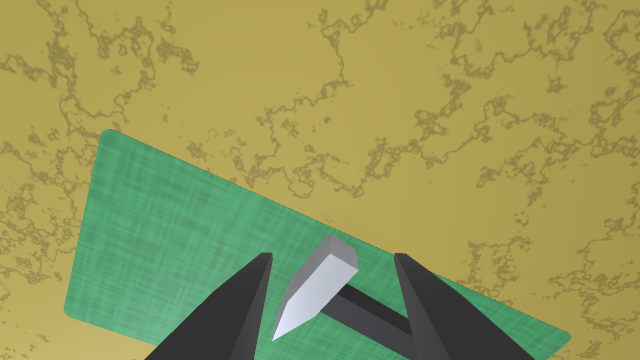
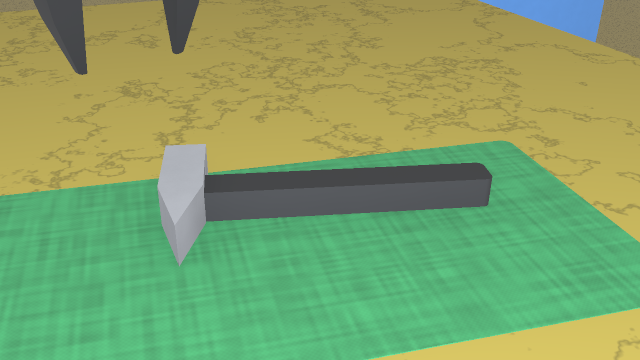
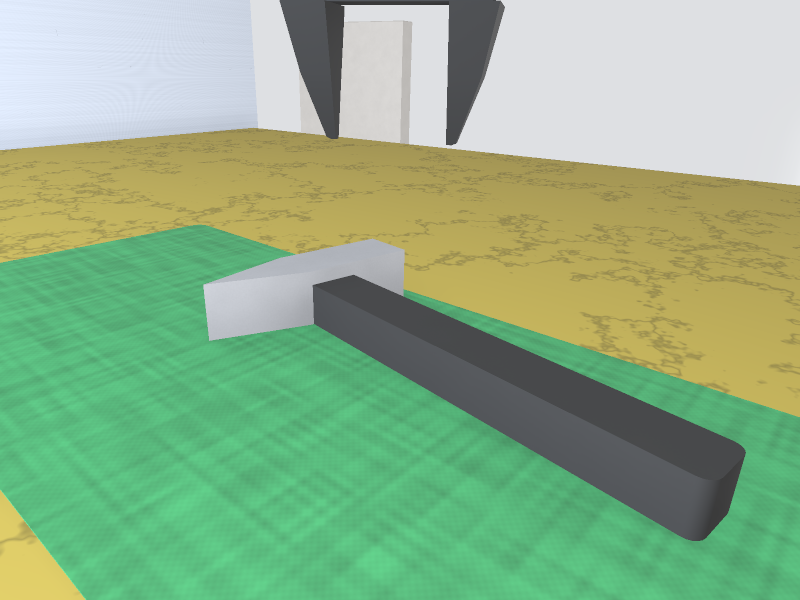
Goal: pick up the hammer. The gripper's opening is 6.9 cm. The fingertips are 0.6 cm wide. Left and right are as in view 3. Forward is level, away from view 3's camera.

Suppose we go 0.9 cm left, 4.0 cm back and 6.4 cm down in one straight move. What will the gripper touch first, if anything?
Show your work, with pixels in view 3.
Path of the gripper's tip: (390, 141) to (371, 261)
Height above the table: 8.0 cm to 1.5 cm
Nothing is in the way.
Answer: Nothing
